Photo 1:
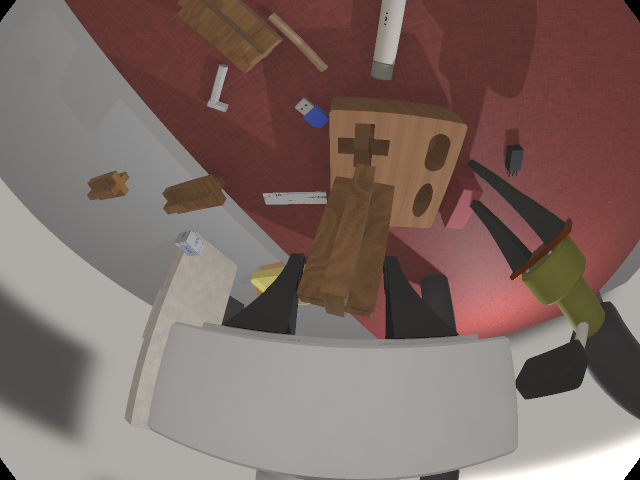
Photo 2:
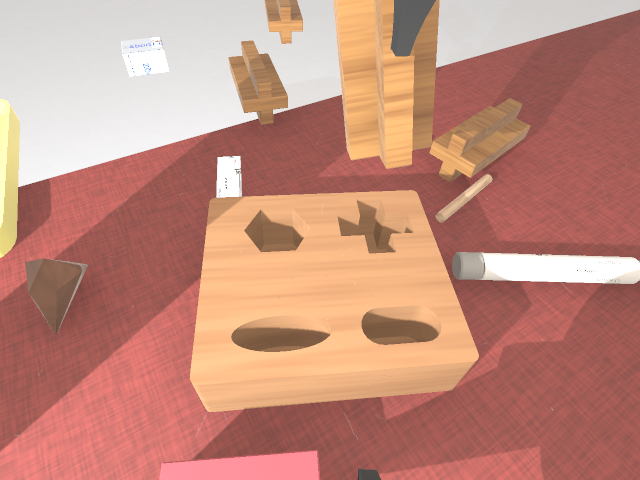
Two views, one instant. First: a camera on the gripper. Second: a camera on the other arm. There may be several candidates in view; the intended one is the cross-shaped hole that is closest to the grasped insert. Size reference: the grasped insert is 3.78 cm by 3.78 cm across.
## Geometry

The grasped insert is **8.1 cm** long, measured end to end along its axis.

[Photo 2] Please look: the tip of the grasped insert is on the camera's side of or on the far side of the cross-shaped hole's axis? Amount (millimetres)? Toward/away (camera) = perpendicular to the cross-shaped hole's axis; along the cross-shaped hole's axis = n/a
1 mm to the far side

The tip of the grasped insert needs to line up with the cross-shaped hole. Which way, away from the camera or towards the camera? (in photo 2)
Towards

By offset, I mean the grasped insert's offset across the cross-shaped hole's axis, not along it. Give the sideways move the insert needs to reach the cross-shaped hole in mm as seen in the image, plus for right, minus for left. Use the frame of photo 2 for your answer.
+2 mm

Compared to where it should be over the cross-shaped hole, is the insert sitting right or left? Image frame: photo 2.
left

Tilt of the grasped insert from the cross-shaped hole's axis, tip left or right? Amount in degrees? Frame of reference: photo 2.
12° right

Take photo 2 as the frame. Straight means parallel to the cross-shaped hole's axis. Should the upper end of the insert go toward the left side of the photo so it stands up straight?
No

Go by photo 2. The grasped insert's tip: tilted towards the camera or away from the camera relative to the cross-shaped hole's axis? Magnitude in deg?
8° towards

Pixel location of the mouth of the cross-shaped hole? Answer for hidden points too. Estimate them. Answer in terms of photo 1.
(363, 146)

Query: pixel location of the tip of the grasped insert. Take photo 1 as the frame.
(364, 185)

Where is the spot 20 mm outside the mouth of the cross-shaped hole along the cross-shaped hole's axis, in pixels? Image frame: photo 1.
(365, 159)

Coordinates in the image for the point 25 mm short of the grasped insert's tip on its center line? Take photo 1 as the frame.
(357, 216)

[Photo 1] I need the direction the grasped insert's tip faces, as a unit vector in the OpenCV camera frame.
[0.27, -0.84, 0.47]

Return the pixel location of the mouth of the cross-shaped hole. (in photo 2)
(375, 224)

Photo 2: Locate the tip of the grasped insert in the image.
(388, 149)

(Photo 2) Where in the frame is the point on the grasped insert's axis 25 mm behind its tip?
(387, 96)

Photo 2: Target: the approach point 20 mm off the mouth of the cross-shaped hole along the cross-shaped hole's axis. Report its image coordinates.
(380, 198)

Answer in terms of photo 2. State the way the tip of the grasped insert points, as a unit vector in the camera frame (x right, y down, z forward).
[0.13, 0.77, 0.62]

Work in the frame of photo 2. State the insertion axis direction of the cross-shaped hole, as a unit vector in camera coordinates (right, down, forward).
[-0.04, 0.65, 0.76]

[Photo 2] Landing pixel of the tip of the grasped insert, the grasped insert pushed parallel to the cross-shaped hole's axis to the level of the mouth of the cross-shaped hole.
(372, 222)

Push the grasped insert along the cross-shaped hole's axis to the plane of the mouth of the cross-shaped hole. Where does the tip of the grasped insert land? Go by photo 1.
(361, 147)
